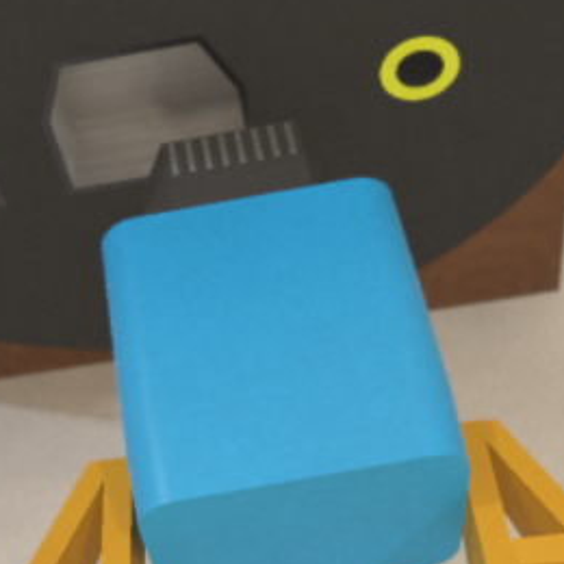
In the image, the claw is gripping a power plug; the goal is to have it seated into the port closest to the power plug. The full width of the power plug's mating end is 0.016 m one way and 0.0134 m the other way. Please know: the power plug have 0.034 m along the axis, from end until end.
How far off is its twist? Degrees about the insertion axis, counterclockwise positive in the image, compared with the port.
-3
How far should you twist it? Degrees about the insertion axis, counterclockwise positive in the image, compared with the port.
+3
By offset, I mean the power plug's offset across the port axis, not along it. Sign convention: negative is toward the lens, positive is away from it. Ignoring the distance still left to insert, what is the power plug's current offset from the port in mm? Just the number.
2.0
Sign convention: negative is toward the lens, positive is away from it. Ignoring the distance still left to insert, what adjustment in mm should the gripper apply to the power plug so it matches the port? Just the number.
-2.0
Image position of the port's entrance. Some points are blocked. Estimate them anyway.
(146, 117)
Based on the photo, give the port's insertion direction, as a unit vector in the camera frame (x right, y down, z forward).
[-0.07, -0.80, 0.59]
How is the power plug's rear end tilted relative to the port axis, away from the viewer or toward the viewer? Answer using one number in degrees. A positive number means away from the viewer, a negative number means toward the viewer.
1
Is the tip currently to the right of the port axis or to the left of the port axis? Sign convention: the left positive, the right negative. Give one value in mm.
-7.3
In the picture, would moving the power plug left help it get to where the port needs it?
Yes
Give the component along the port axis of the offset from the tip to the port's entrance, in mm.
7.3 mm
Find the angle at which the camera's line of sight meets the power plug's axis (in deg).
47°
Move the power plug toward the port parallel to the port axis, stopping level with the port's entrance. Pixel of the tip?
(228, 127)
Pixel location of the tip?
(235, 185)
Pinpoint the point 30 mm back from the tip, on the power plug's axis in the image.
(297, 483)
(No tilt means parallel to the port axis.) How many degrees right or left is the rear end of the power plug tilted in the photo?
4° right.
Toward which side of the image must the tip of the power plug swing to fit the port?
Right
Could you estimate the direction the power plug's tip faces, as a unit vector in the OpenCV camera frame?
[-0.14, -0.81, 0.57]
